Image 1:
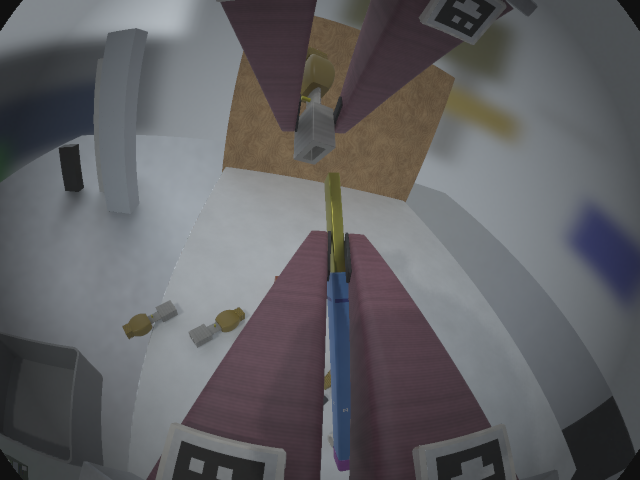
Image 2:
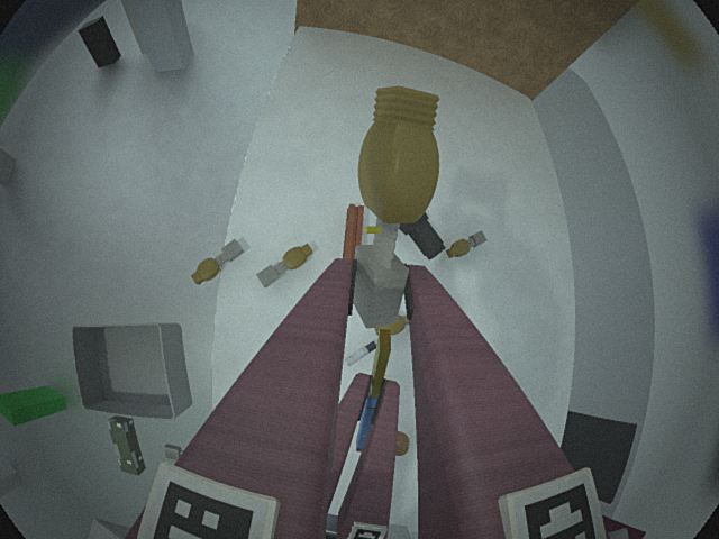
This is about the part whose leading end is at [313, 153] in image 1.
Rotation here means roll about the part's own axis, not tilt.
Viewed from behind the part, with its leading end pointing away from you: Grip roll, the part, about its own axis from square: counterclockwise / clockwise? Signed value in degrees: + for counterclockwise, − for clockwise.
+22.4
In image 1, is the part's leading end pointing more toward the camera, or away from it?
Toward
